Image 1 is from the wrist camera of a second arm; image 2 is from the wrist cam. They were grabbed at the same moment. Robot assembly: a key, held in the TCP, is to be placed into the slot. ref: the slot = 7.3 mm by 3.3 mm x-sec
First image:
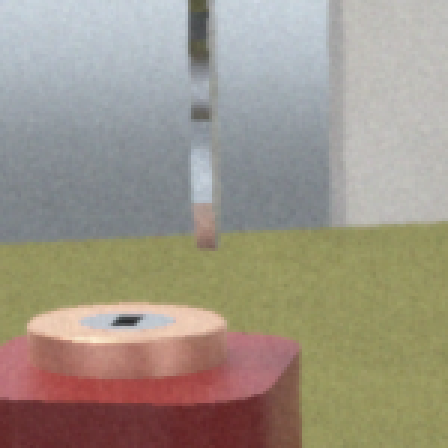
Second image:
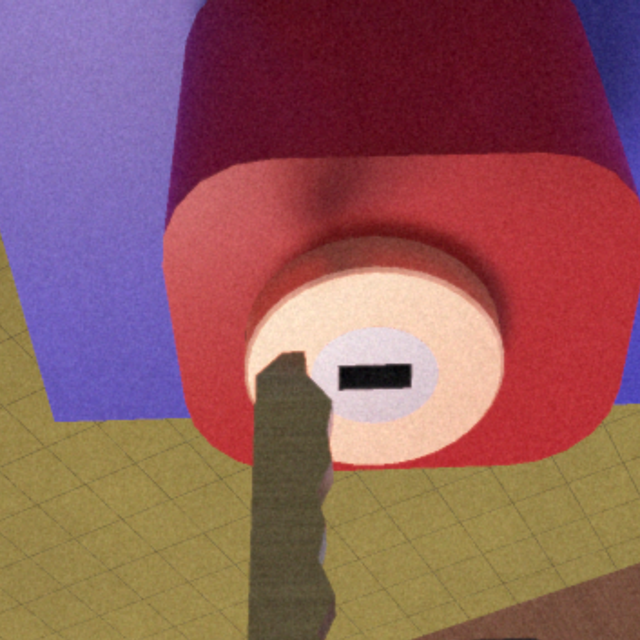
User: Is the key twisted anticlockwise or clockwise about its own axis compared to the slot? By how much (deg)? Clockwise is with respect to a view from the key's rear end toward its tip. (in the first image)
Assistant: Clockwise, 0.1 deg
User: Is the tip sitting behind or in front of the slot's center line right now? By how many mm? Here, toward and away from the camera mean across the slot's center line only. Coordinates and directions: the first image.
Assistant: Behind, 5.4 mm
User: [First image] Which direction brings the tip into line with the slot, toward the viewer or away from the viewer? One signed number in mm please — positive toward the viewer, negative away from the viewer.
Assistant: 5.4
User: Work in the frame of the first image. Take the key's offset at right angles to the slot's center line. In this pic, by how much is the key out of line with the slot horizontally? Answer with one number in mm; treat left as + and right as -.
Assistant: -10.7 mm
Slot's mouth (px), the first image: (127, 321)
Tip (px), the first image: (207, 248)
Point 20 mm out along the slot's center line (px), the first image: (121, 164)
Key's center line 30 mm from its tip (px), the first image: (201, 12)
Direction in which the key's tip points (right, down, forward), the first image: [-0.01, 0.94, 0.33]
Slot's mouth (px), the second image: (375, 376)
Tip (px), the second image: (294, 362)
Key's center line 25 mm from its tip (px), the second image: (295, 586)
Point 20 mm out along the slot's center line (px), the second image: (385, 530)
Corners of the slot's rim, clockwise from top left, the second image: (337, 365), (412, 362), (411, 388), (338, 390)
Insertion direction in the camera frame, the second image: [-0.05, -0.76, 0.64]
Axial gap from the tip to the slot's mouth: 8.4 mm
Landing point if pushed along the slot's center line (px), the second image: (294, 302)
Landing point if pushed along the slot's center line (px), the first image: (209, 312)
